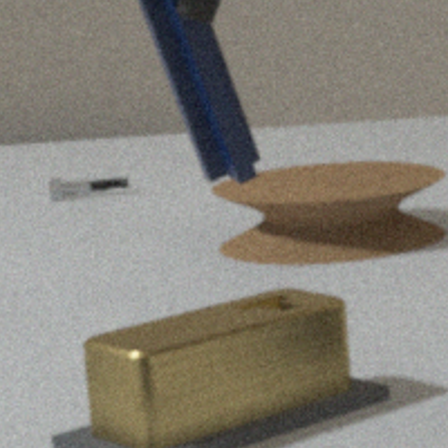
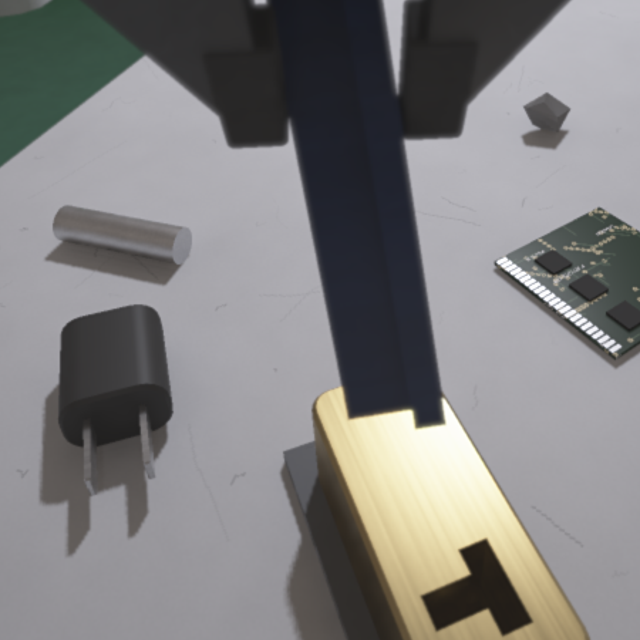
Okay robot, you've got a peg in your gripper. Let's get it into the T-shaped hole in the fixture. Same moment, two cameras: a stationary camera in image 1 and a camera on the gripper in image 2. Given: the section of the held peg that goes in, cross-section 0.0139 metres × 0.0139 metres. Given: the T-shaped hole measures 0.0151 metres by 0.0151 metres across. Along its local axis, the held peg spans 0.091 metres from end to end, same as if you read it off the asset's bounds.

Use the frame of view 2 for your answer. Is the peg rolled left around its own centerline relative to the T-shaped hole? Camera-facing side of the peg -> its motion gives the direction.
yes
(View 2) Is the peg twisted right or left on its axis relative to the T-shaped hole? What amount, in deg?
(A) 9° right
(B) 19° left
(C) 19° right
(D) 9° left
B
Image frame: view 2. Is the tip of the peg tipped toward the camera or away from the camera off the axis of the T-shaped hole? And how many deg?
toward, 16°
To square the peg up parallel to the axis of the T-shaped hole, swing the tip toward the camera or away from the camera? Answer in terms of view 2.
away
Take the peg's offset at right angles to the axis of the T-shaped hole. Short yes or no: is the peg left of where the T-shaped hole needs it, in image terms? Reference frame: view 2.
Yes
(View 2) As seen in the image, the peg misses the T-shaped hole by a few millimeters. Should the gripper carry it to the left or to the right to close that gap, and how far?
To the right, 13.1 mm
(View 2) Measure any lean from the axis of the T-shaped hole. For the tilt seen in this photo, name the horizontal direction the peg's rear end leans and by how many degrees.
Left, 10°
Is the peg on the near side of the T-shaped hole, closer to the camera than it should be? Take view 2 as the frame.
No
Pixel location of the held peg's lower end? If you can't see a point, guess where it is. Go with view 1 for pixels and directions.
(239, 173)
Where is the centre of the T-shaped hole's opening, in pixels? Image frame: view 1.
(274, 304)
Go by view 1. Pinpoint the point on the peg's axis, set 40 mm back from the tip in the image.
(185, 27)
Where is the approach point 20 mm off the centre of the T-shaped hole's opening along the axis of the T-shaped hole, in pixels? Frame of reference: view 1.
(268, 229)
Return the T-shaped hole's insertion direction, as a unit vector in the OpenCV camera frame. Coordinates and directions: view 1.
[0.05, 0.99, 0.15]
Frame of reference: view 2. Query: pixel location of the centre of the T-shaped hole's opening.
(469, 595)
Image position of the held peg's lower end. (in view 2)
(394, 403)
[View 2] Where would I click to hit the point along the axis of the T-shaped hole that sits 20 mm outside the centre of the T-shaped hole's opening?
(476, 528)
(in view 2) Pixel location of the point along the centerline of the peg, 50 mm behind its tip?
(336, 70)
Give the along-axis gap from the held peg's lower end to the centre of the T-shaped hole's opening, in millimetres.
37.2 mm
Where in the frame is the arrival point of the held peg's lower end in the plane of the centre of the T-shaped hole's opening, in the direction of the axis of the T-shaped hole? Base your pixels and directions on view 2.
(394, 539)
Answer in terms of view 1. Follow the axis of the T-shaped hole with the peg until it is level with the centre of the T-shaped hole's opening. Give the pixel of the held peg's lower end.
(251, 319)
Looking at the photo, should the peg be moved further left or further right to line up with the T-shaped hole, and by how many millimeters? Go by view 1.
Further right, 6.1 mm
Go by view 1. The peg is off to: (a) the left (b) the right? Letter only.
a
